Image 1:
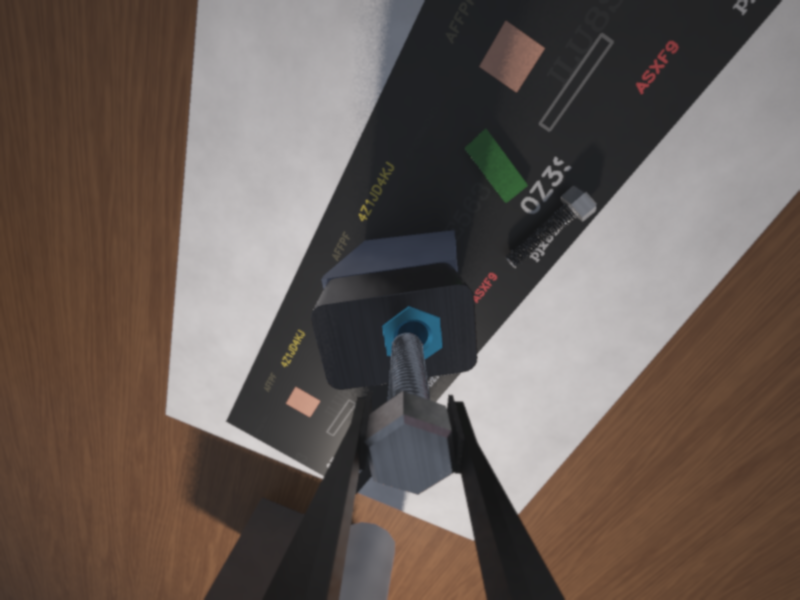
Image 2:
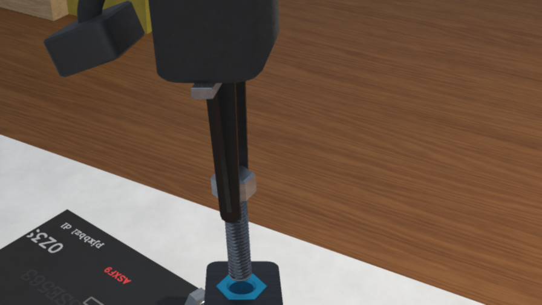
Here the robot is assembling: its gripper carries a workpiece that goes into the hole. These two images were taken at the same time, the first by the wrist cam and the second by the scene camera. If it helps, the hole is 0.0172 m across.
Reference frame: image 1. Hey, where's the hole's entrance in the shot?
(413, 337)
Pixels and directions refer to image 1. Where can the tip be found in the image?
(407, 346)
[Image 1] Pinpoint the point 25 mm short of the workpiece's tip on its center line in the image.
(407, 370)
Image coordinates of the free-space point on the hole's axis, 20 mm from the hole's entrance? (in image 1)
(416, 355)
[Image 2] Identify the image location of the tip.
(240, 275)
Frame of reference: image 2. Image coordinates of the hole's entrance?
(241, 285)
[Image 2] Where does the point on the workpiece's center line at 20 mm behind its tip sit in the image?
(238, 250)
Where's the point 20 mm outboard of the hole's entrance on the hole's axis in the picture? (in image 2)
(241, 261)
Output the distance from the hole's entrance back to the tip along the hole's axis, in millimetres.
11.2 mm
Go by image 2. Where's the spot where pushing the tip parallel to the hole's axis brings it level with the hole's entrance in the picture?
(240, 289)
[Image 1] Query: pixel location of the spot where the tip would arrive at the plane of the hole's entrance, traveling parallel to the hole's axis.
(405, 336)
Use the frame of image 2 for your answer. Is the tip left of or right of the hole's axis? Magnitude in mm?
left, 0.8 mm
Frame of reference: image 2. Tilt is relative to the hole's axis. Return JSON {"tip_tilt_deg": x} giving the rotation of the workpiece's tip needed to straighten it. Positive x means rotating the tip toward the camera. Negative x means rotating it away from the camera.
{"tip_tilt_deg": 3}
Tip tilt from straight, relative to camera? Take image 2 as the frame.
3° away from the camera.
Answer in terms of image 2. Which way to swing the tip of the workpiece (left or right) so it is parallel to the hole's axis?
left
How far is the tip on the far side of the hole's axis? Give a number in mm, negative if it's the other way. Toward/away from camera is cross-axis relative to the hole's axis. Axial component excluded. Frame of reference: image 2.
-4.0
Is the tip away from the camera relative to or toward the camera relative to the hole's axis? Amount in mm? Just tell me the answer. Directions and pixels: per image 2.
toward, 4.0 mm
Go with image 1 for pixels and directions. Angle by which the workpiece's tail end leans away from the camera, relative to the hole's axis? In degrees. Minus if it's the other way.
-4
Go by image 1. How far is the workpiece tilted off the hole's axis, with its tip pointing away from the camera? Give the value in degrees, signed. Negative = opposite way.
+4
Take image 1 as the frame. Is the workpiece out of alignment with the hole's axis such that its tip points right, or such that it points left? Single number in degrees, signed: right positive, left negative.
+3
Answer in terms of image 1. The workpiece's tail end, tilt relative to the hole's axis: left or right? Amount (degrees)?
left, 3°
